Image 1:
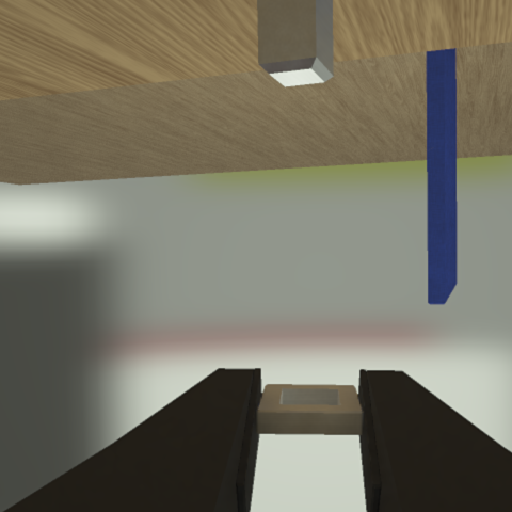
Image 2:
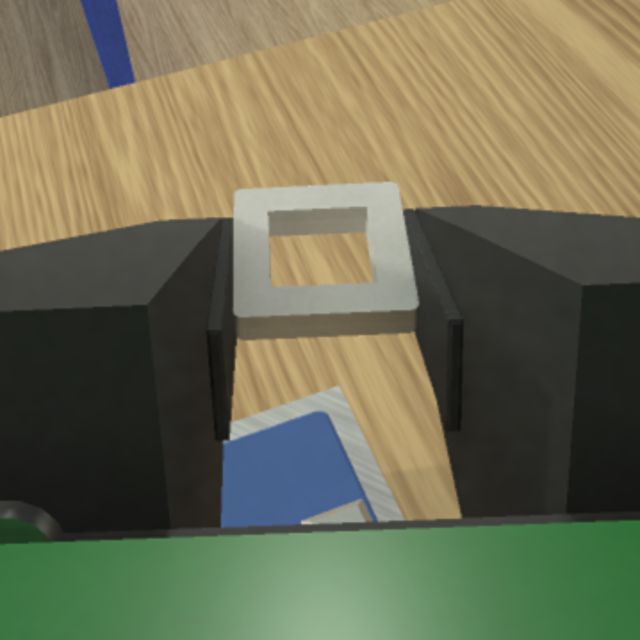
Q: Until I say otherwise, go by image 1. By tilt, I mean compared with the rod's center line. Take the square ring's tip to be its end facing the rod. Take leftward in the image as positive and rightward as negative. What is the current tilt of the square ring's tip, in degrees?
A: -1.8°
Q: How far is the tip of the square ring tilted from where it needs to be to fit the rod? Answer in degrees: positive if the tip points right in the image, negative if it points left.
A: +1.8°
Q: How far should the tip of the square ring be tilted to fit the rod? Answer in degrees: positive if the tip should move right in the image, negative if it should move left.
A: -1.8°
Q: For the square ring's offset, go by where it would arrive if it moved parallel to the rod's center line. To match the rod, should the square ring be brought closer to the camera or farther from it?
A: Closer
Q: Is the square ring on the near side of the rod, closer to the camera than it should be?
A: No
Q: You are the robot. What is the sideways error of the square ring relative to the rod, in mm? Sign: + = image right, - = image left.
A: +1.3 mm
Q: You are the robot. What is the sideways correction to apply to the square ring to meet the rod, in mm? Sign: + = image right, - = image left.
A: -1.3 mm
